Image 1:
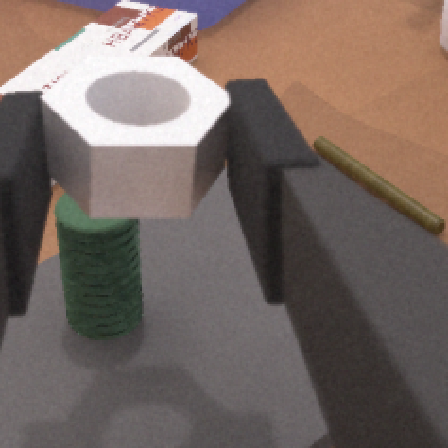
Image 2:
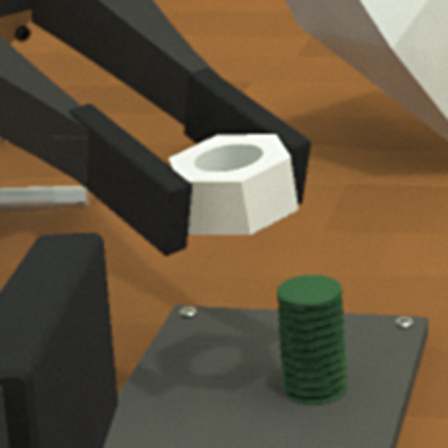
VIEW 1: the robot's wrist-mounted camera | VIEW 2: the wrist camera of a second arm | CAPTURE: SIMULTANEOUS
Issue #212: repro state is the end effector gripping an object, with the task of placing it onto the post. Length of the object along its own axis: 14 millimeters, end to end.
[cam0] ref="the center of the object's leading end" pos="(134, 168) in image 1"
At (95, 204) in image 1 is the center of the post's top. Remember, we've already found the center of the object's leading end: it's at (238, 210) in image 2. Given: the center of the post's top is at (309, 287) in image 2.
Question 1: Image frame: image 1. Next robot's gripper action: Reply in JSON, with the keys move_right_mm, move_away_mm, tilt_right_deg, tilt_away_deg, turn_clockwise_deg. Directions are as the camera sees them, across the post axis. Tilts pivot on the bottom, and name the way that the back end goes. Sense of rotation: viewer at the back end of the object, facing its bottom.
{"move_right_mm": -7.0, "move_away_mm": 15.3, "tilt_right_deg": -5, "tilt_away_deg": 2, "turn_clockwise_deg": 0}

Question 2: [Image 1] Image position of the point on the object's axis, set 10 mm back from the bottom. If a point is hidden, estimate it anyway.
(136, 116)

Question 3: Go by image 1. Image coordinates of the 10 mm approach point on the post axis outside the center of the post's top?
(92, 159)

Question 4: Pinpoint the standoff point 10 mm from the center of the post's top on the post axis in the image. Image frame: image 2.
(306, 249)

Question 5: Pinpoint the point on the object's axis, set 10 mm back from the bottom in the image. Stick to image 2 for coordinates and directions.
(231, 171)

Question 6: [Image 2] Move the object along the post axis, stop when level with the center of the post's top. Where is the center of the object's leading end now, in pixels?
(243, 279)

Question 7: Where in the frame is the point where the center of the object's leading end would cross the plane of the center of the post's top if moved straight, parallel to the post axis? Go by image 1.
(138, 255)
